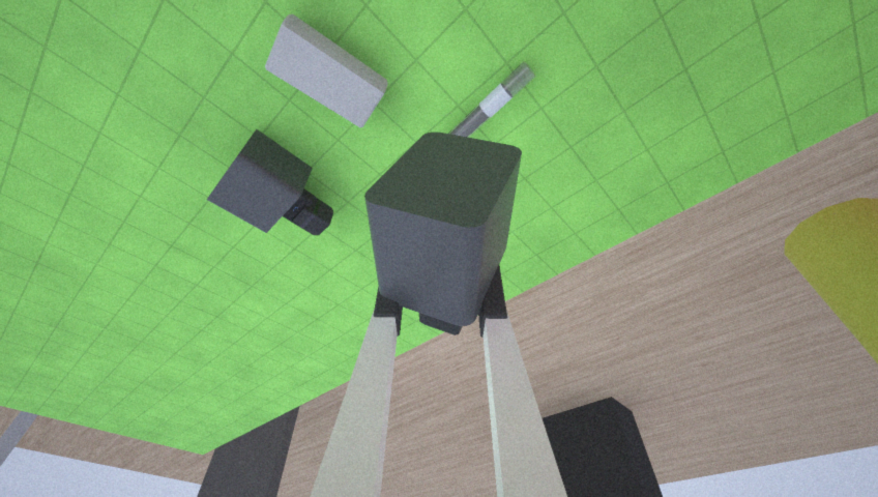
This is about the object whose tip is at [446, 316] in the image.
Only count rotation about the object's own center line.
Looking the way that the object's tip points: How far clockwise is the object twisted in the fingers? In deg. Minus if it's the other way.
22

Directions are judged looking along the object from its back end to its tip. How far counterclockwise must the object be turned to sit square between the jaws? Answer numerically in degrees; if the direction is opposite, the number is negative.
22

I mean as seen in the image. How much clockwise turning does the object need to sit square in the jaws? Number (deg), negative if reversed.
-22

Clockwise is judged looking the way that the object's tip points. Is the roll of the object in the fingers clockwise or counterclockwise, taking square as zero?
Clockwise
